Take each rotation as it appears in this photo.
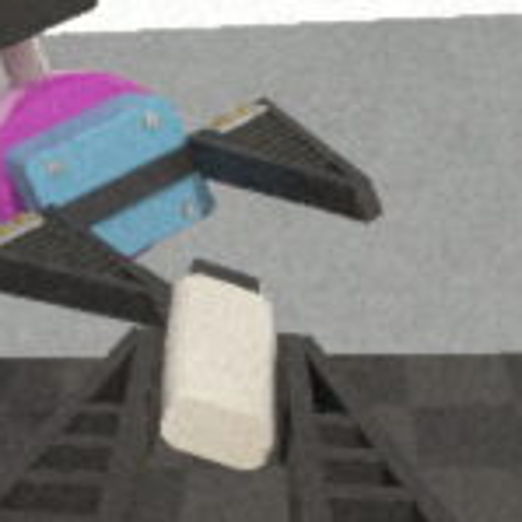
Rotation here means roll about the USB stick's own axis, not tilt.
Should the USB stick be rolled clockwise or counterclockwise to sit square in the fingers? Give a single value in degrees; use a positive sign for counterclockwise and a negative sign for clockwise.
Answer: +18
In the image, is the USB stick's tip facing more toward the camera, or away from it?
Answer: Away
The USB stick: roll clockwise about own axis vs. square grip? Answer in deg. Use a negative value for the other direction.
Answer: +18
